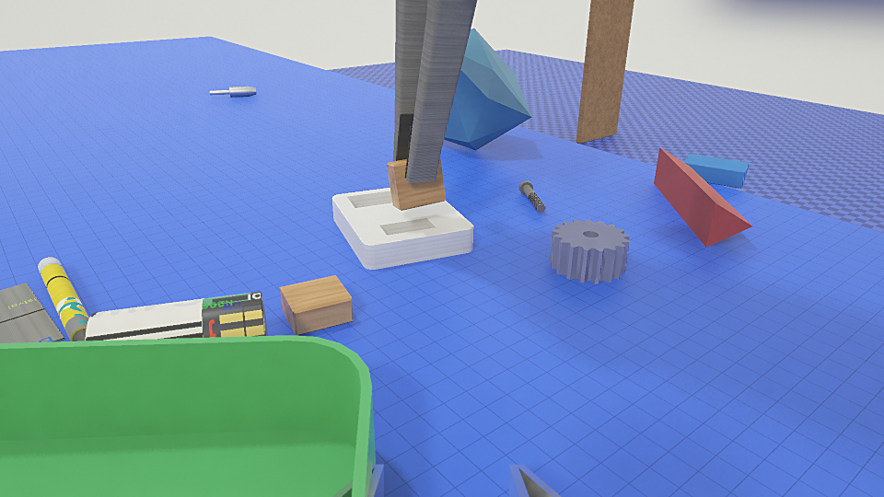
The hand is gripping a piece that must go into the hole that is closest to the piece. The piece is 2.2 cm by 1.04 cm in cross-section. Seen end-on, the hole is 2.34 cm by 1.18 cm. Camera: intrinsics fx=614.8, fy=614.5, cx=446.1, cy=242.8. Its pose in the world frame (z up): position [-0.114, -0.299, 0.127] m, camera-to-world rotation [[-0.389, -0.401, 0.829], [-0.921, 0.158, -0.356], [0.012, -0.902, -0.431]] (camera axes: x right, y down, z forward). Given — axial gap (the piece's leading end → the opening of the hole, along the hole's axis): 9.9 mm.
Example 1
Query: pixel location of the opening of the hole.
[407, 226]
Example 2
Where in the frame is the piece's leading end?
[419, 204]
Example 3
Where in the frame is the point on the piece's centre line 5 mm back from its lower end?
[418, 193]
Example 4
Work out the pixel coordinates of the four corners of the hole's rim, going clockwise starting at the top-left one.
[379, 225], [426, 218], [436, 227], [387, 235]
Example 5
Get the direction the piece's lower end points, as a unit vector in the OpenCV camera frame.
[0.12, 0.95, 0.30]
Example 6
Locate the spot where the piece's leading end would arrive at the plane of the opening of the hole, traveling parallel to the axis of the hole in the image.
[419, 224]
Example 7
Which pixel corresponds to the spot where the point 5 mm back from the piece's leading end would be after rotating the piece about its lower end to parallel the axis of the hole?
[419, 194]
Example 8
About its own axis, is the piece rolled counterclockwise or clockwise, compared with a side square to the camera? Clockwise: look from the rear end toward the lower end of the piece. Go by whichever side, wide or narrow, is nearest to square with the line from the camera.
counterclockwise
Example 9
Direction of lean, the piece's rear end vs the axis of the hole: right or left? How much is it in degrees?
7 degrees left
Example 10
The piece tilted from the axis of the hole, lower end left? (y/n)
no
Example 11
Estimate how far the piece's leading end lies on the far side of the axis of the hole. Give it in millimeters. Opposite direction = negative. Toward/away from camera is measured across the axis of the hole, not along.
2.4
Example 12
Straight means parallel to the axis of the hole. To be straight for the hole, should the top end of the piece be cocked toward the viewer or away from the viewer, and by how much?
Toward the viewer, 9°
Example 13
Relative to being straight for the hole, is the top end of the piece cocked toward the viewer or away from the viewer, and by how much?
Away from the viewer, 9°
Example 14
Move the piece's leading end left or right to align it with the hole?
left
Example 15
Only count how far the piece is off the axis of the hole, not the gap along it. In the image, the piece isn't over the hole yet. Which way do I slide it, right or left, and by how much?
Left, 5.6 mm
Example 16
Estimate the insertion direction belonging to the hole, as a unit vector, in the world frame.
[0.00, 0.00, -1.00]
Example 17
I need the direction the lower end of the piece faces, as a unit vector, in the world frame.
[-0.18, -0.07, -0.98]
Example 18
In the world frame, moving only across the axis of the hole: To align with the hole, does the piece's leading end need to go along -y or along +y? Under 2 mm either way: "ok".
+y
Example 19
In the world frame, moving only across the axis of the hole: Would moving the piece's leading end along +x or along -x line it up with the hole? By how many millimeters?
0.3 mm -x
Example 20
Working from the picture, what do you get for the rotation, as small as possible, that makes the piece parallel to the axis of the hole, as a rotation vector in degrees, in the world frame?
[4, -11, 0]
